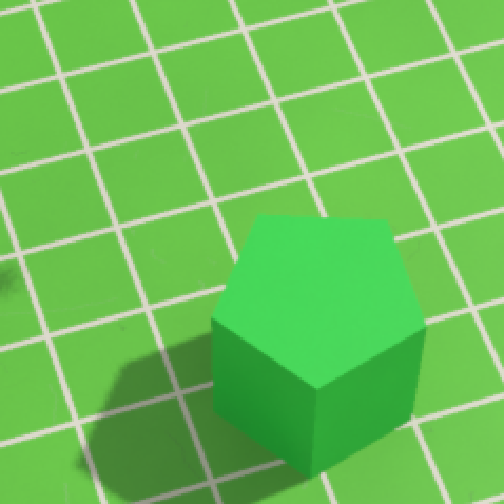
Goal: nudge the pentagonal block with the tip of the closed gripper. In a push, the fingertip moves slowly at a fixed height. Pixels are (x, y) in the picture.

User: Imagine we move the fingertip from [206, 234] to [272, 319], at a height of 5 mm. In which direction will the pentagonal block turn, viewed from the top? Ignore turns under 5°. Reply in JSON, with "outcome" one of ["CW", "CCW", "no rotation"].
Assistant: {"outcome": "no rotation"}
